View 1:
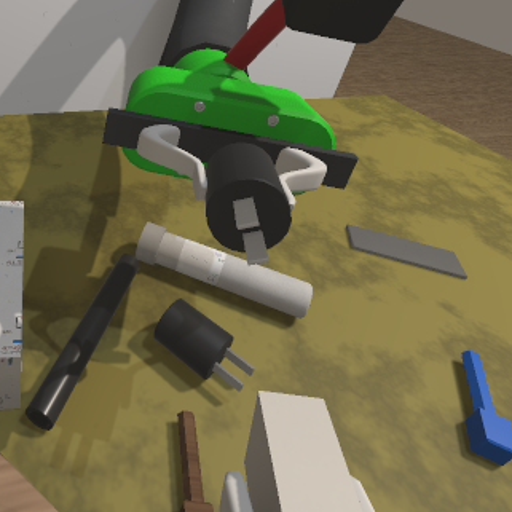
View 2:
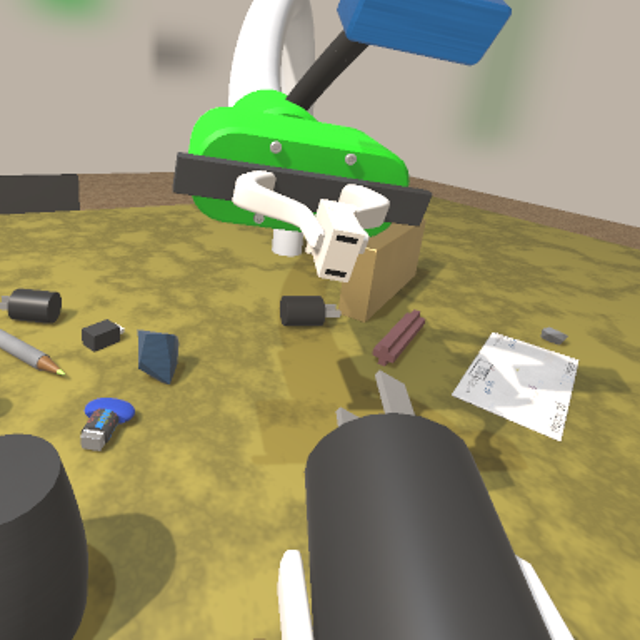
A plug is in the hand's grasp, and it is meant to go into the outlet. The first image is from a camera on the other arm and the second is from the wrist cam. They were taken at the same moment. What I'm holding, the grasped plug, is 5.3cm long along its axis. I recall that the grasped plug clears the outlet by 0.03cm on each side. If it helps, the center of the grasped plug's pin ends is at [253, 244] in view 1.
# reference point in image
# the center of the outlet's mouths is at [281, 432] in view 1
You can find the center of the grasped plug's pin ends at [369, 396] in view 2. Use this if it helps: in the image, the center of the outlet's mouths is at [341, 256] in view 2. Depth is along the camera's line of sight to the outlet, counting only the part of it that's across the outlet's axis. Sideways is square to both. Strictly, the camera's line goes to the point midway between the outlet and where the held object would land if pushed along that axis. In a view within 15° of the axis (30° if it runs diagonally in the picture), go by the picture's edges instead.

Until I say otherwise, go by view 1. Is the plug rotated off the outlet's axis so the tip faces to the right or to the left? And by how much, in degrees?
Left, 3°
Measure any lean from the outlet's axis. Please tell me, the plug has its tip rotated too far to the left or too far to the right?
Too far to the left.
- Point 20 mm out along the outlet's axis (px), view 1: [261, 342]
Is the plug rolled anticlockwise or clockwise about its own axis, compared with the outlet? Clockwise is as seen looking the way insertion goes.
Clockwise
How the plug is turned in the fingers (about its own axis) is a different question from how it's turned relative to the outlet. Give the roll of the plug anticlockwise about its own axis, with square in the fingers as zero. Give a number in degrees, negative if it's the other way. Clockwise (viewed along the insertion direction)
-30
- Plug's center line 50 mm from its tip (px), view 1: [240, 178]
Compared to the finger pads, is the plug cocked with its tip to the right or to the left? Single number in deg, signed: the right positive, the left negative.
-6
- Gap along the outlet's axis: 6.08 cm
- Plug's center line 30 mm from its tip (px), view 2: [403, 546]
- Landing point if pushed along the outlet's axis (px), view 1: [308, 442]
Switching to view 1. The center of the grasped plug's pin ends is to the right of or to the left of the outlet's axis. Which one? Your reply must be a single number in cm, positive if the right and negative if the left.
0.39
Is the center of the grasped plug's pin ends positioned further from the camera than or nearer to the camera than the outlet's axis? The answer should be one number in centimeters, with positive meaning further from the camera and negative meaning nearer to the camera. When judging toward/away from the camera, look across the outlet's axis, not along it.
0.32
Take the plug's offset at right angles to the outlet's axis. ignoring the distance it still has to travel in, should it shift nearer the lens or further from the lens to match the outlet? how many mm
nearer the lens, 3.2 mm
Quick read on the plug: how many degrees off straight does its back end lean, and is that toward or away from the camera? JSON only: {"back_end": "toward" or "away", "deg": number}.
{"back_end": "away", "deg": 2}
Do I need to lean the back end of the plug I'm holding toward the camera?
Yes.
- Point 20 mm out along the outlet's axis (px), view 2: [353, 289]
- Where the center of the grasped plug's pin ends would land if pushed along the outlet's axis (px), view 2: [325, 258]
